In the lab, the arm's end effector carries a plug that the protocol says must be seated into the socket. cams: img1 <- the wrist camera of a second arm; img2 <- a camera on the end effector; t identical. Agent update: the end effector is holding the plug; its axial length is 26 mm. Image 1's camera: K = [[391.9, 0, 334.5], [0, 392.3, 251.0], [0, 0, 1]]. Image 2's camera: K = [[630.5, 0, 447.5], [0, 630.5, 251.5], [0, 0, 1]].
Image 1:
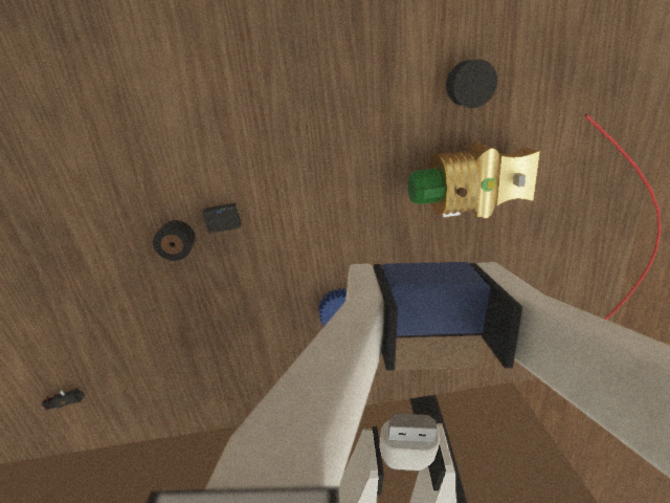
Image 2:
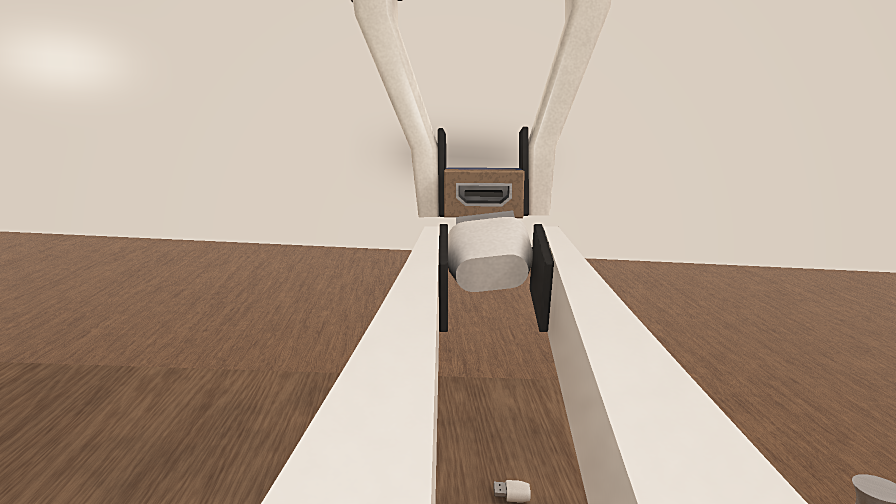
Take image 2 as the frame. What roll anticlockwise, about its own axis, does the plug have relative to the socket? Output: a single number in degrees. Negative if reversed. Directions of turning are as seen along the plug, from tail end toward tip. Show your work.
Across its tip, its midline runs from (457, 224) to (513, 218)
Matched to the socket, that would run from (456, 221) to (513, 221)
So it's rolled about 7° anticlockwise
Final answer: 7

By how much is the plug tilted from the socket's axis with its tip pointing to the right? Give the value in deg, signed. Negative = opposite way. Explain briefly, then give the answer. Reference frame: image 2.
Tip at (485, 221)
20 mm back along its center line: (490, 259)
If it were straight, that would be at (486, 233)
The difference has a component of 4.0 px to the right
At about 4.63 px/mm, that's 4.0 / 4.63 = 0.9 mm
Its tail end leans asin(0.9 / 20) = 3° that way, so its tip points to the left
Final answer: -3

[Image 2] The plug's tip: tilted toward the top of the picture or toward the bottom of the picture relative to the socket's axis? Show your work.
Tip at (485, 221)
20 mm back along its center line: (490, 259)
If it were straight, that would be at (486, 233)
The difference has a component of 26.9 px toward the bottom of the picture
At about 4.56 px/mm, that's 26.9 / 4.56 = 5.9 mm
Its tail end leans asin(5.9 / 20) = 17° that way, so its tip points toward the top of the picture
Final answer: up

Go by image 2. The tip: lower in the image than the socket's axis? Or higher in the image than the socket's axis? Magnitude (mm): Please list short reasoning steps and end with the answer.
Tip at (485, 221), socket at (483, 194)
Gap along the axis ≈ 28.5 mm
Pushed straight in, it lands at (484, 209)
Its miss has a component of 14.8 px toward the bottom of the picture
Scale that way ≈ 3.44 px/mm
Offset = 14.8 / 3.44 = 4.3 mm
Final answer: lower, 4.3 mm

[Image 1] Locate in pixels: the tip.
(413, 420)

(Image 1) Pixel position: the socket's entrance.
(424, 353)

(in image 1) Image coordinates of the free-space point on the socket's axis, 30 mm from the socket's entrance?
(415, 435)

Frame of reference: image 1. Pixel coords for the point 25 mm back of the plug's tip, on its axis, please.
(406, 455)

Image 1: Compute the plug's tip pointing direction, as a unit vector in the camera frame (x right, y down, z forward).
[-0.03, -0.76, -0.64]

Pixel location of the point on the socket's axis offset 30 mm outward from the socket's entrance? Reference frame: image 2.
(485, 204)

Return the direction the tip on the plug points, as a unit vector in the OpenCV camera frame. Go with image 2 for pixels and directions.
[0.00, -0.46, 0.89]

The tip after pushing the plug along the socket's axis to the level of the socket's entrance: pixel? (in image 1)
(420, 343)

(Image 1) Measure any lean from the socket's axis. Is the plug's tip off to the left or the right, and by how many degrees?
The right, 3°

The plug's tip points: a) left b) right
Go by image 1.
b

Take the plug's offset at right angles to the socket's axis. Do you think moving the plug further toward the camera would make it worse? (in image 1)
No

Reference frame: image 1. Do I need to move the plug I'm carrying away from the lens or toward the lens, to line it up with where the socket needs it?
I need to move it toward the lens.
